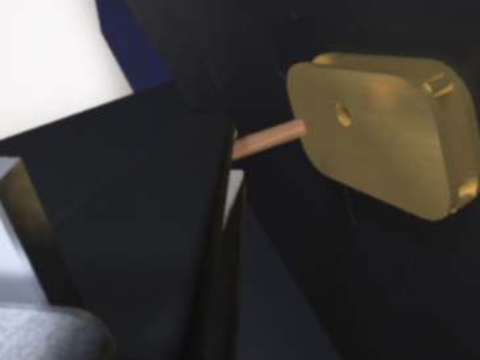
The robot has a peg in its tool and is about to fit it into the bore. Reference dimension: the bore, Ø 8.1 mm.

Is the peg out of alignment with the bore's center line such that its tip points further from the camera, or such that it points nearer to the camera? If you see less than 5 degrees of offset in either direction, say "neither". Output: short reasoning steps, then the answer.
If it were straight, the peg would be seen about 65° from end-on
It's seen about 81° from end-on
Its rear end leans 81 - 65 = 16° further from the camera, so its tip points nearer to the camera
So: nearer
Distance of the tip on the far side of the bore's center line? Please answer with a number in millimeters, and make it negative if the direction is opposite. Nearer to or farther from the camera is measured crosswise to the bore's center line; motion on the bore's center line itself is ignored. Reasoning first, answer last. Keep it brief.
Tip at x=303, y=126, bore at x=342, y=114
Gap along the axis ≈ 14.3 mm
Pushed straight in, it lands at x=337, y=111
Its miss has a component of 3.3 px further from the camera
Scale that way ≈ 1.43 px/mm
Offset = 3.3 / 1.43 = 2.3 mm
So: 2.3
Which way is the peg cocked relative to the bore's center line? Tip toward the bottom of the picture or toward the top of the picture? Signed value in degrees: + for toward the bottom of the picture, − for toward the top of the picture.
6
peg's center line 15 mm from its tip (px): x=260, y=141
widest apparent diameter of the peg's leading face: 18 px
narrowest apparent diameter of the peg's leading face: 3 px
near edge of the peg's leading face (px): x=304, y=125
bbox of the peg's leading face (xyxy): [300, 118, 306, 134]
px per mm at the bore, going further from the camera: 1.4
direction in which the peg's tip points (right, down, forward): [0.93, -0.30, 0.21]
